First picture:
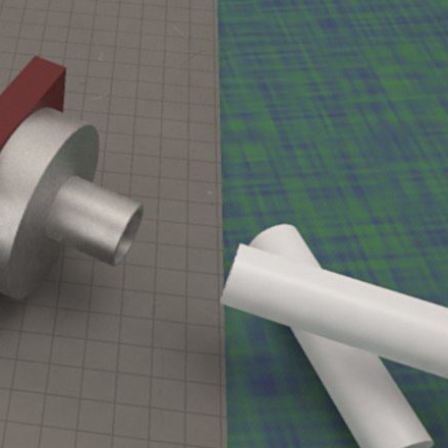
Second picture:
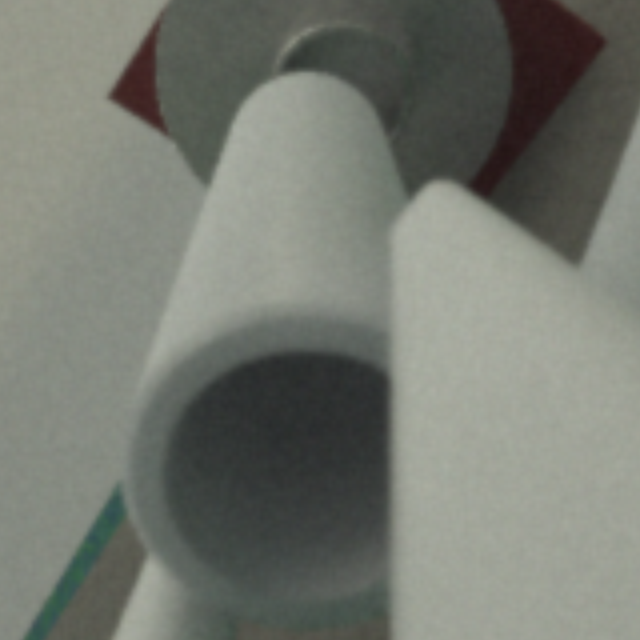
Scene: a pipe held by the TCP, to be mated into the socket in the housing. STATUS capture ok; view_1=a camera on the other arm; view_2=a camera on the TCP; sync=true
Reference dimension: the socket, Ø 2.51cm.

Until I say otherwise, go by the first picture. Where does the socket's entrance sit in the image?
(128, 236)
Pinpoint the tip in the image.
(230, 273)
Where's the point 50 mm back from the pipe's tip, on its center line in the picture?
(359, 315)
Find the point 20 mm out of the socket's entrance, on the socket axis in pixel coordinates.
(173, 255)
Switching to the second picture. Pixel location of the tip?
(306, 149)
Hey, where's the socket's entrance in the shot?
(341, 94)
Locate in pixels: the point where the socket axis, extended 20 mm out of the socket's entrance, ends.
(336, 123)
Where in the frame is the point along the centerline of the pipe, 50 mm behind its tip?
(306, 232)
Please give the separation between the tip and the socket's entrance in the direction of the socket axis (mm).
44 mm
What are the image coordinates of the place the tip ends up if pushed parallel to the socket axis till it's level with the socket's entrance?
(323, 82)
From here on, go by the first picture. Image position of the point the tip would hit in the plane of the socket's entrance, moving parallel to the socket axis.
(130, 229)
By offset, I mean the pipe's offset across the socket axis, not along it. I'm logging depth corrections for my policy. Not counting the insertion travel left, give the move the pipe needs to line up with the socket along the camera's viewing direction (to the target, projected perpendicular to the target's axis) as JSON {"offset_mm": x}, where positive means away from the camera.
{"offset_mm": 3}
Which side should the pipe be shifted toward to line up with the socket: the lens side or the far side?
the far side
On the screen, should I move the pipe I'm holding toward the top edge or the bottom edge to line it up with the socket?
bottom
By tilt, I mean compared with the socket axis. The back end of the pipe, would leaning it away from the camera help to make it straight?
No
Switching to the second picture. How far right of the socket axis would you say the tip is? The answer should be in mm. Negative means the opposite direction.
-4
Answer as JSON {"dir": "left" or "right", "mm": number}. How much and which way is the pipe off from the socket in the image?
{"dir": "left", "mm": 4}
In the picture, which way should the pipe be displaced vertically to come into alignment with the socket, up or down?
Down
